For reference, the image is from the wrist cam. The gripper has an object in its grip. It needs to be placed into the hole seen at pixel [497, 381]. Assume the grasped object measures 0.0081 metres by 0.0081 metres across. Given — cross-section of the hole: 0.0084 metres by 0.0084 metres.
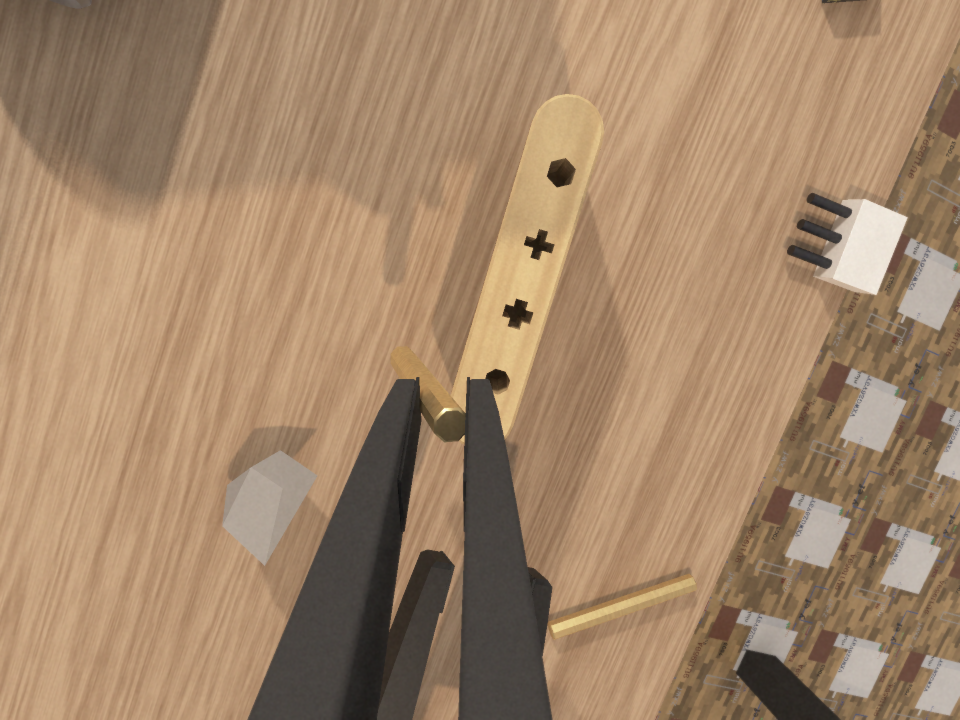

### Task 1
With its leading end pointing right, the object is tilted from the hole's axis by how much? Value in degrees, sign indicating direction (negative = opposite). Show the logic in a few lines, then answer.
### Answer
Leading end at (402, 357)
50 mm back along its center line: (430, 396)
If it were straight, that would be at (376, 384)
The difference has a component of 52.5 px right
At about 3.78 px/mm, that's 52.5 / 3.78 = 13.9 mm
Its back end leans asin(13.9 / 50) = 16° that way, so its leading end points left
=> -16
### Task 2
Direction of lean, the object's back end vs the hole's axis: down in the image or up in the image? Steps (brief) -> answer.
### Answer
Leading end at (402, 357)
50 mm back along its center line: (430, 396)
If it were straight, that would be at (376, 384)
The difference has a component of 12.9 px down in the image
At about 3.72 px/mm, that's 12.9 / 3.72 = 3.5 mm
Its back end leans asin(3.5 / 50) = 4° that way, so its leading end points up in the image
=> down
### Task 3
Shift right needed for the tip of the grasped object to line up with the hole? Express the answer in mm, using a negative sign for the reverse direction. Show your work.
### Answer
Leading end at (402, 357), hole at (497, 381)
Gap along the axis ≈ 1.2 mm
Pushed straight in, it lands at (402, 357)
Its miss has a component of 94.3 px left
Scale that way ≈ 2.92 px/mm
Offset = 94.3 / 2.92 = 32.3 mm
=> 32.3
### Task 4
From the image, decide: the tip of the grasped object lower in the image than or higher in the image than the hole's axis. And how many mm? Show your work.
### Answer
Leading end at (402, 357), hole at (497, 381)
Gap along the axis ≈ 1.2 mm
Pushed straight in, it lands at (402, 357)
Its miss has a component of 24.2 px up in the image
Scale that way ≈ 2.89 px/mm
Offset = 24.2 / 2.89 = 8.4 mm
=> higher, 8.4 mm
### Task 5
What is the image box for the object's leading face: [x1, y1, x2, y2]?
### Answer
[391, 347, 412, 368]
